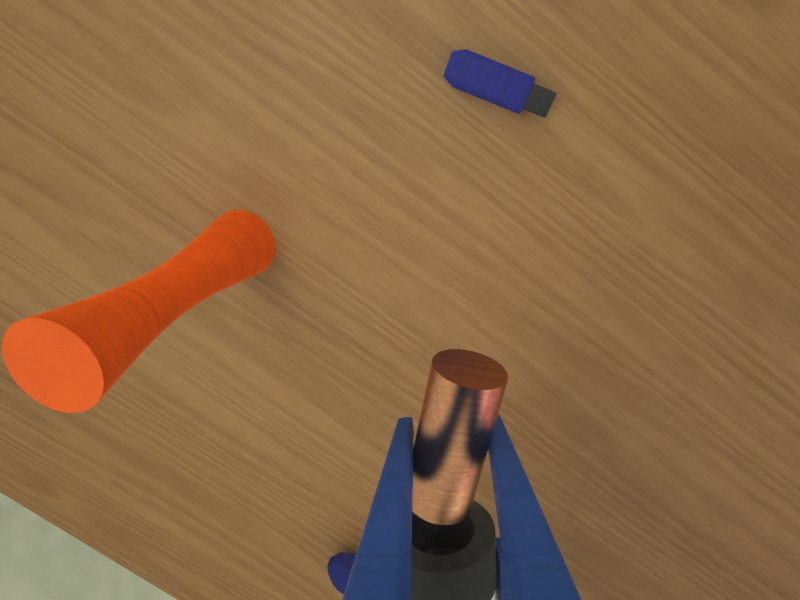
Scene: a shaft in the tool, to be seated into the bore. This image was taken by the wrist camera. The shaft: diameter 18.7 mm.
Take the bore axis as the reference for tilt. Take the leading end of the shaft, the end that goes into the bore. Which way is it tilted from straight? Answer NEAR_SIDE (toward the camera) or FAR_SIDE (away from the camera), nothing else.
FAR_SIDE
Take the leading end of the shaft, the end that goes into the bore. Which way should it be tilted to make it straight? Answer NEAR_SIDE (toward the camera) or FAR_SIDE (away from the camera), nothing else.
NEAR_SIDE
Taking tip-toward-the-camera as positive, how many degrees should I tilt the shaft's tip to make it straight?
5.7 degrees
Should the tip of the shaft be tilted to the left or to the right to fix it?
The tip should be tilted to the right.
